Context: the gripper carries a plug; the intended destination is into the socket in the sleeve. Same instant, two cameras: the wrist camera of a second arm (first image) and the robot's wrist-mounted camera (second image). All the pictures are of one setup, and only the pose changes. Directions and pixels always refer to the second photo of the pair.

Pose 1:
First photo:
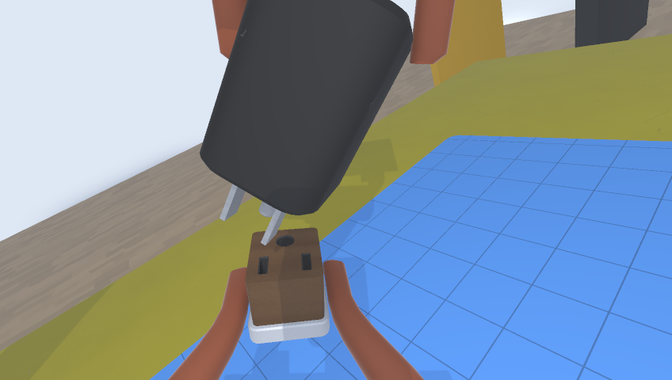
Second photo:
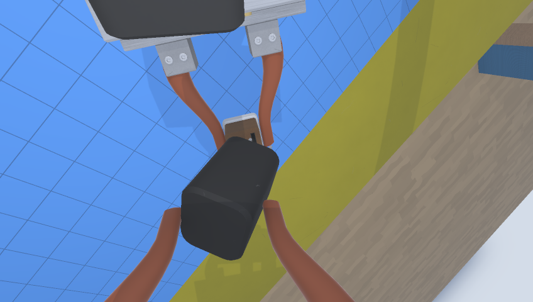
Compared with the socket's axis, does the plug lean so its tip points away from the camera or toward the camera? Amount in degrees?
toward, 0.6°
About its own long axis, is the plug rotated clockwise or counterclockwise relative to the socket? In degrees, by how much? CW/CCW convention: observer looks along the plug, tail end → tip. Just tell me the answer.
clockwise, 24.0°
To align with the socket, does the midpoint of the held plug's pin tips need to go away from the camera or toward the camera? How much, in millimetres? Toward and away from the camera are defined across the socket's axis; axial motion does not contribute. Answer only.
away, 1 mm
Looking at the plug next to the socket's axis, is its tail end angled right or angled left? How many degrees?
left, 25.9°
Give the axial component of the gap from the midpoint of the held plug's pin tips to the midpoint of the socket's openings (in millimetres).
13 mm

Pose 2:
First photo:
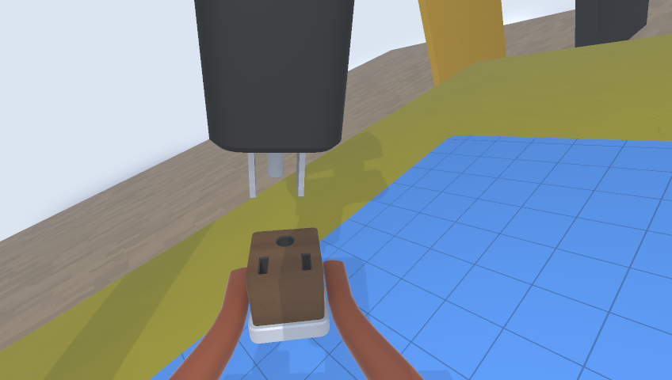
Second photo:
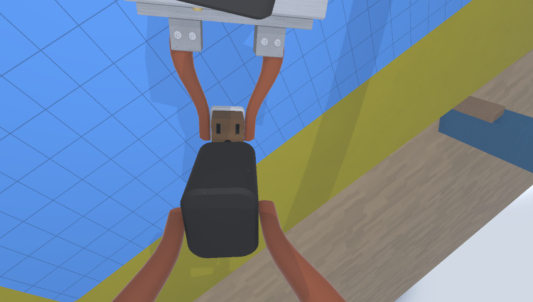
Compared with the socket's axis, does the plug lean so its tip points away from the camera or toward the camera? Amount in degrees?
away, 0.2°
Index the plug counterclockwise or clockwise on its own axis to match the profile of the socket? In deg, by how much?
clockwise, 4.0°
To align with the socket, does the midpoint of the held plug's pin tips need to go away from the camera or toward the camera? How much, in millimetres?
toward, 5 mm
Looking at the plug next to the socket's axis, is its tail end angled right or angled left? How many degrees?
left, 4.6°
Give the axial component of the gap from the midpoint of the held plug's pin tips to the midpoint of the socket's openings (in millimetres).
22 mm

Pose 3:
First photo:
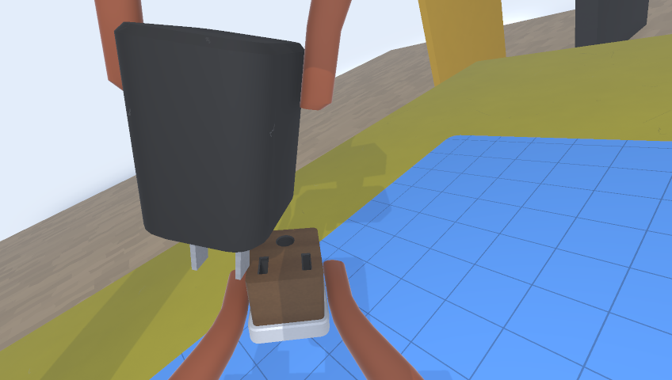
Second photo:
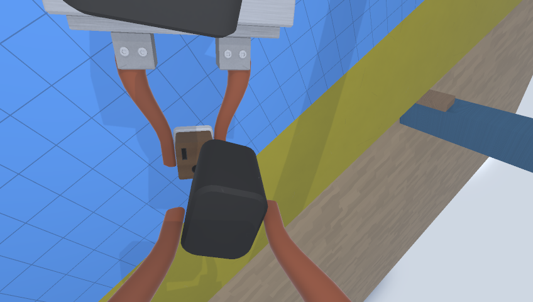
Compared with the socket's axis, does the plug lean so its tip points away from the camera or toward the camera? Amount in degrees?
toward, 0.4°
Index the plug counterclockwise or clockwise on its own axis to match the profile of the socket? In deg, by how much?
counterclockwise, 16.2°
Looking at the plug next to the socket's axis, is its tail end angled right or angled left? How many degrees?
left, 8.0°
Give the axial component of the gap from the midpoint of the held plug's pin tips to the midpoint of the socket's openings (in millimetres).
1 mm
